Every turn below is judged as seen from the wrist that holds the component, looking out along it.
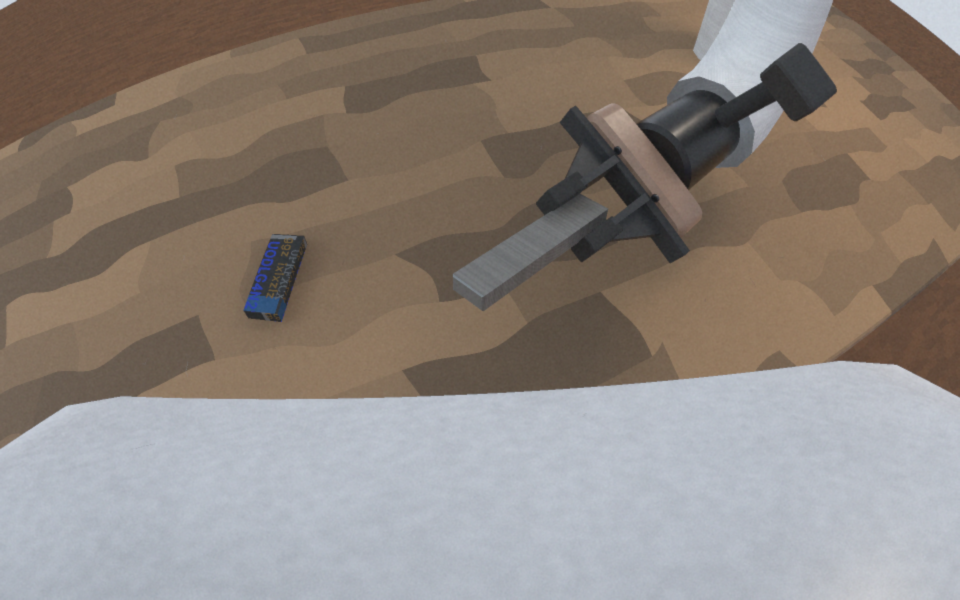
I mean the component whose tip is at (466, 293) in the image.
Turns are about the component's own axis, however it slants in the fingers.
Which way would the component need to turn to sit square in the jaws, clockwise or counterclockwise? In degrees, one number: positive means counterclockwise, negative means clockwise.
+31
